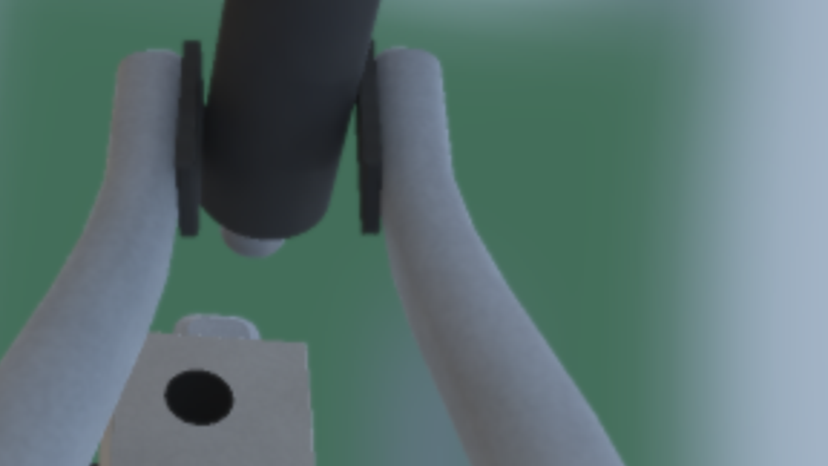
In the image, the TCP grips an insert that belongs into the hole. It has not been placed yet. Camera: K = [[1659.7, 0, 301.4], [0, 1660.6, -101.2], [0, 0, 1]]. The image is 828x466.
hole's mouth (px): x=199, y=397
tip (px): x=252, y=233
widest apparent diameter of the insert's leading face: 65 px
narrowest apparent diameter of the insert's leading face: 50 px
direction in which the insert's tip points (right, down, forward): [-0.16, 0.78, 0.61]
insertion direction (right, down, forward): [-0.16, 0.83, 0.54]
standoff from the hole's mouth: 16 mm
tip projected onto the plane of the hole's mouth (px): x=232, y=332
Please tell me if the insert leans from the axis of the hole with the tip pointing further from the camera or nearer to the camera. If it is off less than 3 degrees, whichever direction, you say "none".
further
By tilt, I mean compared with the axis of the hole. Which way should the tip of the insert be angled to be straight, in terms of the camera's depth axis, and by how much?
Toward the camera, 5°
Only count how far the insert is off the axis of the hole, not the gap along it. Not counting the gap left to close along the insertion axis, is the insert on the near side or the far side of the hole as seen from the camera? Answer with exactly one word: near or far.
far
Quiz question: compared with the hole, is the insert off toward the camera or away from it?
Away from it
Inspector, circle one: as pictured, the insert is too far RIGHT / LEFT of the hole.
Right
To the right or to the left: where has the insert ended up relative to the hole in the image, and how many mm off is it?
To the right, 2 mm
